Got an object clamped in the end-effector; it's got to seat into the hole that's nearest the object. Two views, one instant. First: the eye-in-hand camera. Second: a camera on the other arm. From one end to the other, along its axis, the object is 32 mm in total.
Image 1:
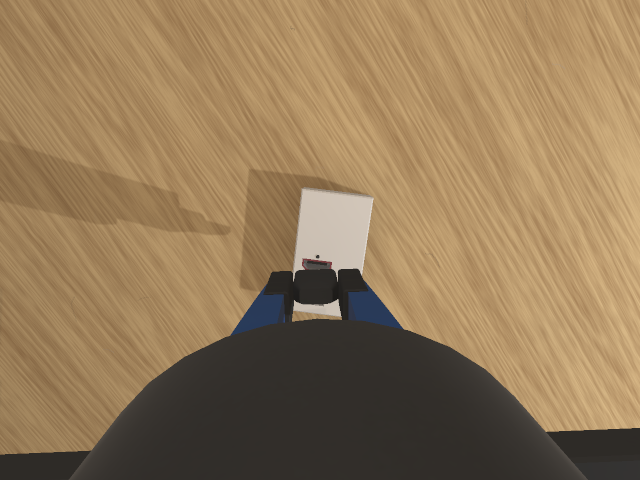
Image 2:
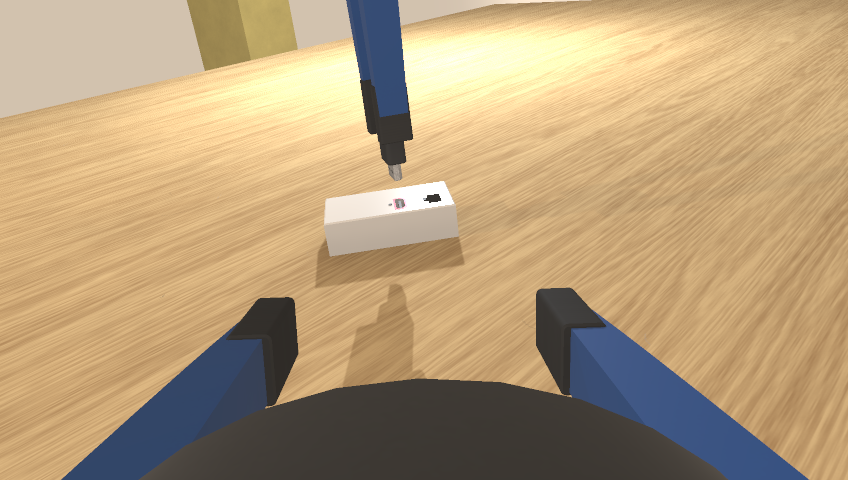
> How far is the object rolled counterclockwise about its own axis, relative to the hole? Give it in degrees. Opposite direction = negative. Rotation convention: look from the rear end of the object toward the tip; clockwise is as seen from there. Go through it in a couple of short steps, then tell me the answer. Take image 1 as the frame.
Across its tip, its midline runs from (301, 273) to (329, 273)
Matched to the hole, that would run from (301, 271) to (329, 274)
So it's rolled about 9° counterclockwise
Answer: 9
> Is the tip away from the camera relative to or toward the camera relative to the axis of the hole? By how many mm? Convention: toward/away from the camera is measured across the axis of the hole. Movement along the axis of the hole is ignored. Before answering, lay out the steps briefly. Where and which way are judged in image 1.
Image 1: tip at (315, 273), hole at (316, 265)
Image 2: tip at (396, 177), hole at (400, 203)
Let g be the gap along the axis, d the offset away from image 1's camera, and s the offset to the right in image 1
s ≈ 0.0 mm
In image 1 it looks 3.9 mm out along the axis: 0.27 g + 0.96 d = 3.9
In image 2 it looks 13.6 mm out along the axis: 0.93 g - 0.01 d + 0.36 s = 13.6
Solving: g = 14.6 mm, d = -0.1 mm
Answer: toward, 0.1 mm
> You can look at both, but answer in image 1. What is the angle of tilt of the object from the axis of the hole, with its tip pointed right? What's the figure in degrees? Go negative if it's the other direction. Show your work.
Tip at (315, 273)
30 mm back along its center line: (316, 294)
If it were straight, that would be at (311, 293)
The difference has a component of 4.4 px right
At about 2.37 px/mm, that's 4.4 / 2.37 = 1.9 mm
Its rear end leans asin(1.9 / 30) = 4° that way, so its tip points left
Answer: -4
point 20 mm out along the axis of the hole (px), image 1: (314, 276)
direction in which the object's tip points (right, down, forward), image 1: [-0.02, -0.20, 0.98]
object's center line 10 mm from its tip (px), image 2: (393, 158)
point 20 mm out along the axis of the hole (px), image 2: (395, 167)
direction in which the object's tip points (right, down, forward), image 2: [0.12, 0.92, 0.36]
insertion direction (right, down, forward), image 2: [0.11, 0.90, 0.42]
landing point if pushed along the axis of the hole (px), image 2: (399, 203)
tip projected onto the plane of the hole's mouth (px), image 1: (316, 265)
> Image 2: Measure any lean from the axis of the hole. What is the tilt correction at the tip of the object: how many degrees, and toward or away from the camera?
4° away from the camera
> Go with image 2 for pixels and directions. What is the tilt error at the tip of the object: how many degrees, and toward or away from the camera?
4° toward the camera
